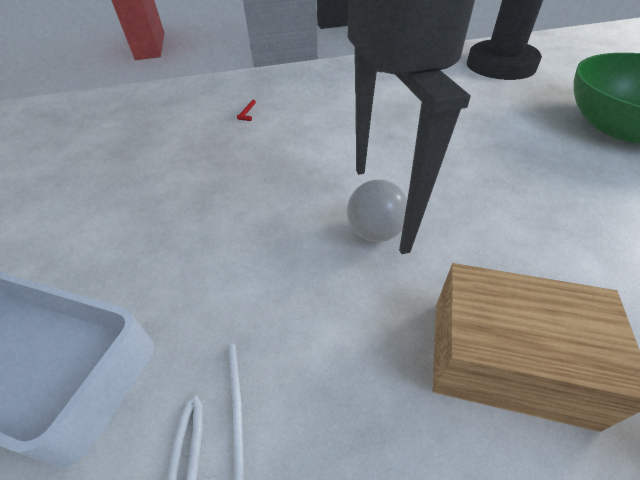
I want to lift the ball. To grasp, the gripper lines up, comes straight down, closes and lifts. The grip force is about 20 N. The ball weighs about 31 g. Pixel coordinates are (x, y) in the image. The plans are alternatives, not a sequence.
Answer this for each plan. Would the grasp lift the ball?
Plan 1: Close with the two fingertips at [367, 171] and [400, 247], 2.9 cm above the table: Yes
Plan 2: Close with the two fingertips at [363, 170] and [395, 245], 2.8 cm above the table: Yes
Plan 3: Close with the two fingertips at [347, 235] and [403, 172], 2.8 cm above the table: Yes
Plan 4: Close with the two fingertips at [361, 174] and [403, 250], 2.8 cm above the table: Yes
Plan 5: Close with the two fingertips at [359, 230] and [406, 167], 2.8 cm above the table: Yes
